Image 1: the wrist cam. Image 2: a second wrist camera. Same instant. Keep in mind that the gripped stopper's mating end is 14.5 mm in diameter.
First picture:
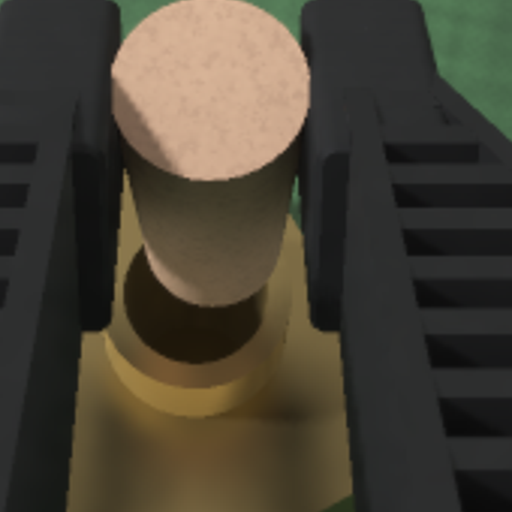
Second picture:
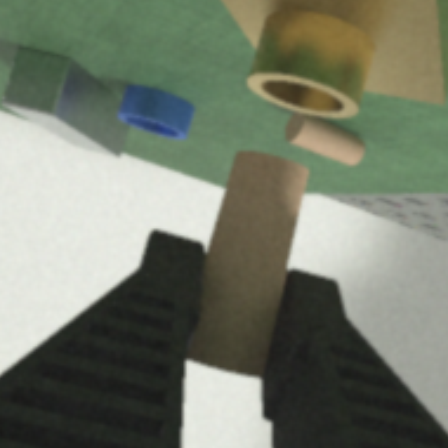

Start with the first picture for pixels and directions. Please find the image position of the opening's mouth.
[195, 291]

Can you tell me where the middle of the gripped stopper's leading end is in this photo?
[213, 239]

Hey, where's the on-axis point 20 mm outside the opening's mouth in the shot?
[196, 223]

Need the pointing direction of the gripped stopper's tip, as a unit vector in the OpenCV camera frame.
[0.01, 0.48, 0.88]

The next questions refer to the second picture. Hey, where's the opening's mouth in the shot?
[302, 96]

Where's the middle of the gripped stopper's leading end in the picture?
[272, 162]

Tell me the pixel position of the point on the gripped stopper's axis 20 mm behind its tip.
[243, 272]

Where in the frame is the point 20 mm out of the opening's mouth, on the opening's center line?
[270, 204]

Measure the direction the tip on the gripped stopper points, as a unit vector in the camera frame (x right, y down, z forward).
[0.25, -0.96, 0.08]

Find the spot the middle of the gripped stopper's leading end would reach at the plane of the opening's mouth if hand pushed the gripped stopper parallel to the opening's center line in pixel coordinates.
[291, 95]

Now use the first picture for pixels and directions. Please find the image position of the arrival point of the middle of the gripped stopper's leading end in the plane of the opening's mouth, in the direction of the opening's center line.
[211, 282]

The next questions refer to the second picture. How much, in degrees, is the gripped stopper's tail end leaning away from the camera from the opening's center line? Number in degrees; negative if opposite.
-1

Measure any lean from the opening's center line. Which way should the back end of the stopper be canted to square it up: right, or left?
It should be canted left.

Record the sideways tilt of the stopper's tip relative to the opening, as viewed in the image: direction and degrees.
Left, 2°

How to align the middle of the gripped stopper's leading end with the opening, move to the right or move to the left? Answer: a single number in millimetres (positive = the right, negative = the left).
2

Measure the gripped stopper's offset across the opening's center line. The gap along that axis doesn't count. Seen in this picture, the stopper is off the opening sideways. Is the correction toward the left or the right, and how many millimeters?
Toward the right, 2 mm

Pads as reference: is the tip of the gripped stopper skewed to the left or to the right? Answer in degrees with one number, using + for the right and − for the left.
0

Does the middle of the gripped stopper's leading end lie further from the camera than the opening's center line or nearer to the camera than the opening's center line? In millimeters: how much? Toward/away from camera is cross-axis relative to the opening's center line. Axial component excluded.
Further, 1 mm

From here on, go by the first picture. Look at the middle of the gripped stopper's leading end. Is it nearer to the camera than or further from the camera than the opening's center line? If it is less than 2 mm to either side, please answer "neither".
neither

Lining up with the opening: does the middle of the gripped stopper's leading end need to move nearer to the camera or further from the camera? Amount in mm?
Nearer, 1 mm
